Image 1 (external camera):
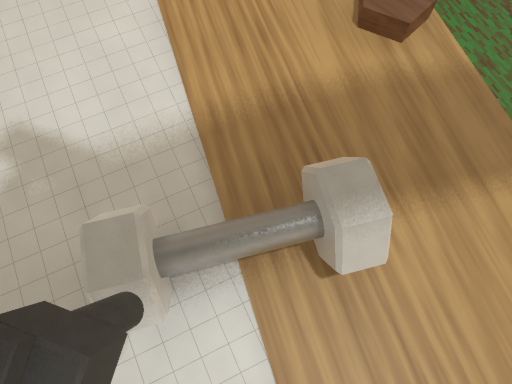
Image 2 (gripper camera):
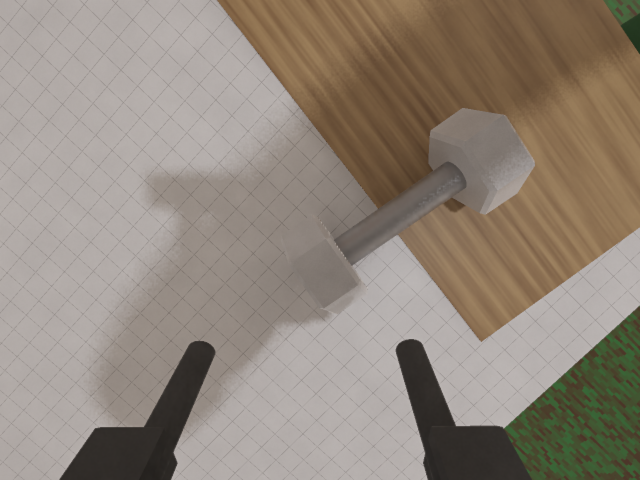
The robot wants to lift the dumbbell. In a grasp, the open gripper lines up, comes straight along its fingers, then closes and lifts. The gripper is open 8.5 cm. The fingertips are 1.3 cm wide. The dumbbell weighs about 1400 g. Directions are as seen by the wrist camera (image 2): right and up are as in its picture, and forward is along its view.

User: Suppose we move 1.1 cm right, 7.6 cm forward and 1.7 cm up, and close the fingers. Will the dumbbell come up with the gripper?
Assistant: No

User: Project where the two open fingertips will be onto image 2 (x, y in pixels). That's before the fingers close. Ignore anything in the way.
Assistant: [266, 288] and [383, 286]

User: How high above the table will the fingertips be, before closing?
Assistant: 4.3 cm
